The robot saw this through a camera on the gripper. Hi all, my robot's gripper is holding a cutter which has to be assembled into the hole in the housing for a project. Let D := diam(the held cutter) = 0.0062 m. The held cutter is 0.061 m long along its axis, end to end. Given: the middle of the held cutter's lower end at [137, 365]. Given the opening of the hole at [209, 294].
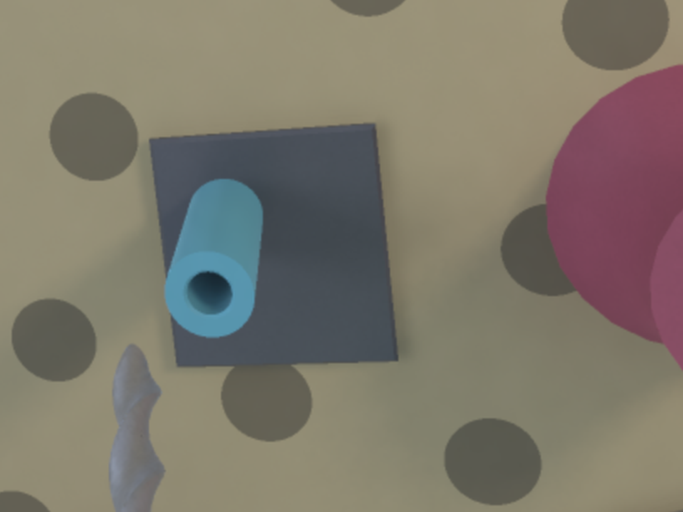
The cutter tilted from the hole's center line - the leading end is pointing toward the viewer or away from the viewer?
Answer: Away
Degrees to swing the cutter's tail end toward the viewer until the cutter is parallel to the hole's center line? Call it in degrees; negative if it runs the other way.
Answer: -2.5
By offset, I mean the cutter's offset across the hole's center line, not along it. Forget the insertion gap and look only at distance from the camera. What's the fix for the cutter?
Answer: Move it away from the camera.
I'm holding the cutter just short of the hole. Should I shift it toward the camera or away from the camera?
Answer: I should shift it away from the camera.
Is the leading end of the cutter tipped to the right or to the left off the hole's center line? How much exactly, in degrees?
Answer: Left, 9.2°
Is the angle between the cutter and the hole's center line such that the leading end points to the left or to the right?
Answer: Left
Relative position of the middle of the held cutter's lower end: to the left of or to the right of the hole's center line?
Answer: Left
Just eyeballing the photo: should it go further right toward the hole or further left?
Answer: It should go further right.
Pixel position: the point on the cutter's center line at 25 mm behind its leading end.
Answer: [137, 489]
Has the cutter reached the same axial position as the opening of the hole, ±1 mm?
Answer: No
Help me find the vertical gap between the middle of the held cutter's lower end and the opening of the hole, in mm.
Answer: 31.3 mm
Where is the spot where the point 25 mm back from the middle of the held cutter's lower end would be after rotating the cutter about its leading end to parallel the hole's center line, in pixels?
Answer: [98, 488]
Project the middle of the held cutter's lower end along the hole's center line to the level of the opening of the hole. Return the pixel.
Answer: [169, 264]
